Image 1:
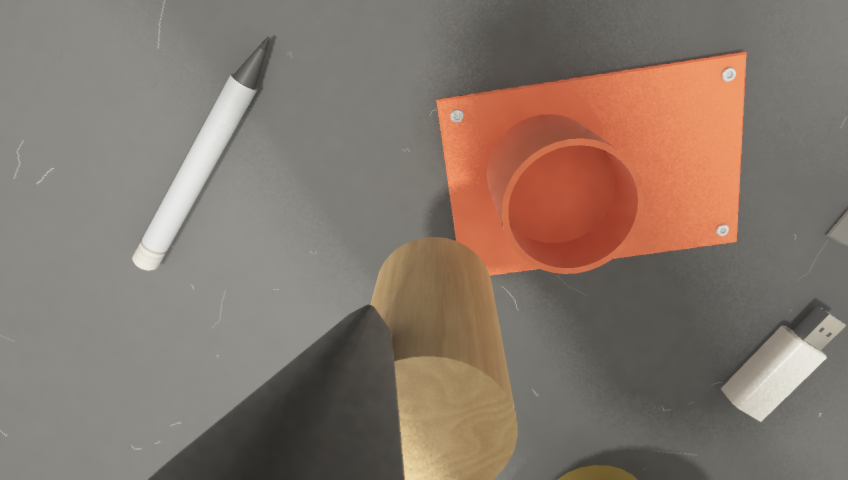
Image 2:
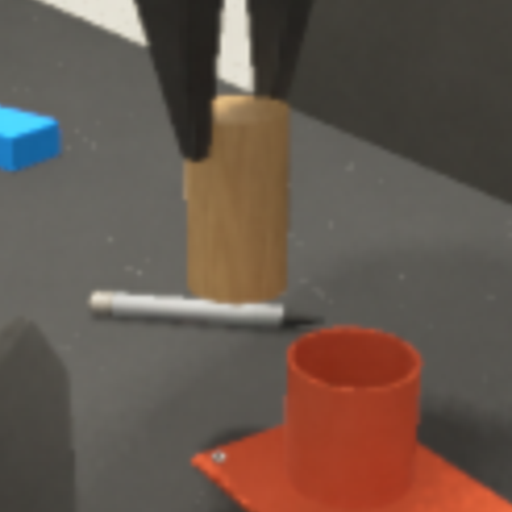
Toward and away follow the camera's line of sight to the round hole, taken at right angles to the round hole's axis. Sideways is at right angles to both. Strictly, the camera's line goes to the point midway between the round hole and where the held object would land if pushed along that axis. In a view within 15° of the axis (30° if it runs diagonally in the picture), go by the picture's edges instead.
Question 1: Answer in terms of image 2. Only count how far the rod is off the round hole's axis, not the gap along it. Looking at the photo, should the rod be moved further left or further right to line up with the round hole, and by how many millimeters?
Further right, 33.1 mm

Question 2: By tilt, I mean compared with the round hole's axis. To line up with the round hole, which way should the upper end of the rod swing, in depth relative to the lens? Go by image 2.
Toward the lens

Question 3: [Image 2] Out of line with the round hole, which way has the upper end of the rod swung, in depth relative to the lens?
Away from the lens

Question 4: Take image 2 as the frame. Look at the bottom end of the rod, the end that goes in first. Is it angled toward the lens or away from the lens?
toward

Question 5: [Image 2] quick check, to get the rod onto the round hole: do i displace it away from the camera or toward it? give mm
toward the camera, 22.1 mm

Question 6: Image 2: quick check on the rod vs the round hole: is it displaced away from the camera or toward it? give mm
away from the camera, 22.1 mm
